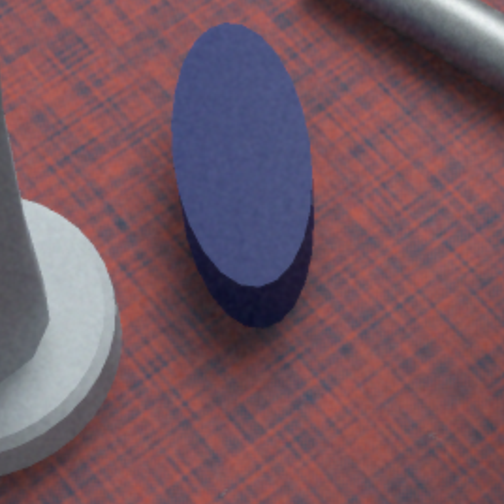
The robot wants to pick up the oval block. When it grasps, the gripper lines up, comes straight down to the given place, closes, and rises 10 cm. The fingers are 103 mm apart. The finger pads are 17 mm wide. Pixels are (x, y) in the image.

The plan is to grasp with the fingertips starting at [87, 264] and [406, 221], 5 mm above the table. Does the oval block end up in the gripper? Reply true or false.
true
